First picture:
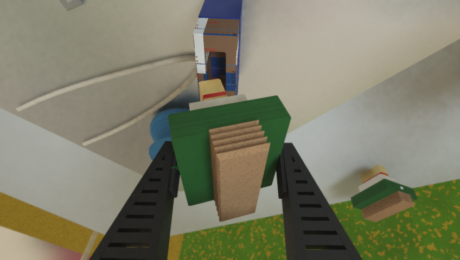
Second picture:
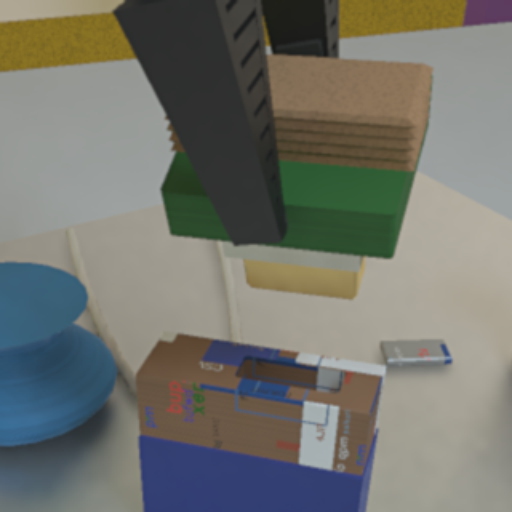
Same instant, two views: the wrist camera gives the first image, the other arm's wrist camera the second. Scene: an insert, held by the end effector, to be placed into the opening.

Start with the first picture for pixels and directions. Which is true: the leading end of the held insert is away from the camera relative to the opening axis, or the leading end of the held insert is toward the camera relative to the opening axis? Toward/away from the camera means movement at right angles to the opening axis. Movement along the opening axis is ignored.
toward
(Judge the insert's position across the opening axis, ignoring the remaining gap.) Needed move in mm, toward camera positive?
-2.2 mm
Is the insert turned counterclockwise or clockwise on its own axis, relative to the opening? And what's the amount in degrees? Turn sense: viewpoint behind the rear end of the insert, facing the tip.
0°
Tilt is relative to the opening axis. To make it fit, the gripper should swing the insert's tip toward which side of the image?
Right
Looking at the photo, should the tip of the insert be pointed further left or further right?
It should be pointed further right.
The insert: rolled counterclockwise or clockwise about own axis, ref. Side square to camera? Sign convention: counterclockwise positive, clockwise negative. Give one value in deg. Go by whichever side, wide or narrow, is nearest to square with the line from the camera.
-11
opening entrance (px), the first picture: [216, 73]
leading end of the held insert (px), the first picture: [210, 101]
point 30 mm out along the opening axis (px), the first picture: [210, 105]
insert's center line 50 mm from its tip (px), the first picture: [236, 180]
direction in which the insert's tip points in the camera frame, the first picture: [-0.27, -0.72, 0.64]
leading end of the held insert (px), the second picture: [305, 278]
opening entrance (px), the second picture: [290, 374]
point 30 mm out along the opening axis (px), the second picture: [297, 275]
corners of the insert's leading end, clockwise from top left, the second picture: [259, 258], [362, 269], [354, 300], [249, 287]
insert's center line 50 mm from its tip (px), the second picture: [296, 106]
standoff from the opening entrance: 2.93 cm
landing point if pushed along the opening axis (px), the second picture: [298, 375]
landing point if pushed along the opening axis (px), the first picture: [216, 70]
